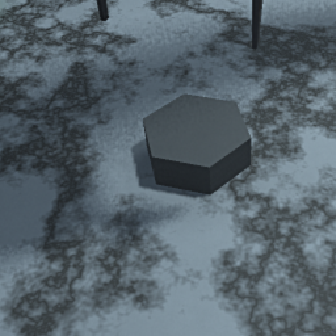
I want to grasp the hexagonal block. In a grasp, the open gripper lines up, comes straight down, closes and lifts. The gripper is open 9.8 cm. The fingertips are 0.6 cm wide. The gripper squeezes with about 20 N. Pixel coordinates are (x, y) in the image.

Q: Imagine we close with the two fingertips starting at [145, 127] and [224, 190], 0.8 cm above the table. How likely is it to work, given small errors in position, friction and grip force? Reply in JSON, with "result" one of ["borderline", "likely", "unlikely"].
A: {"result": "likely"}
